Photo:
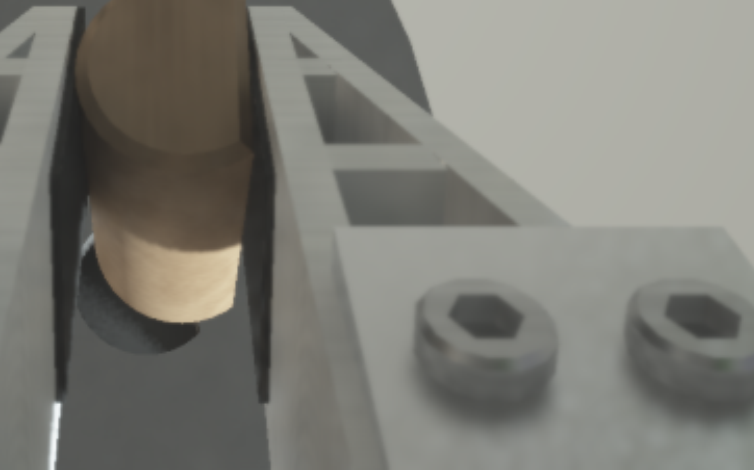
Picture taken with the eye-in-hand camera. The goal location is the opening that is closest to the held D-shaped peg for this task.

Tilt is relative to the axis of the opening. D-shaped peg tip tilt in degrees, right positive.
2

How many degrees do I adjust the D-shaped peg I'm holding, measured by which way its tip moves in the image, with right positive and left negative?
-2°

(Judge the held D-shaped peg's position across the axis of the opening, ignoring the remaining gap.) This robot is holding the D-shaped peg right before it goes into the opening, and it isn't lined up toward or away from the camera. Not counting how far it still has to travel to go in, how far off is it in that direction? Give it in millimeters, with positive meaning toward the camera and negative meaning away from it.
+5.5 mm

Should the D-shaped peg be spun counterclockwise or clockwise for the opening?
Counterclockwise

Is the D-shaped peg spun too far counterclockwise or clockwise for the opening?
Clockwise

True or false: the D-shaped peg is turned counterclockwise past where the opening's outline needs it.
False

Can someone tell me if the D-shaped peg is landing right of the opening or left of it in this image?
It's landing right of it.

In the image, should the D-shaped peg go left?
Yes

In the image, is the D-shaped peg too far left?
No

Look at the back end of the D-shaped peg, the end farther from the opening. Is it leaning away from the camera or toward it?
Toward it

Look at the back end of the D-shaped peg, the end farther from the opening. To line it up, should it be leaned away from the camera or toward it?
Away

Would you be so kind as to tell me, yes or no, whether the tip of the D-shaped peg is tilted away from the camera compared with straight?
Yes
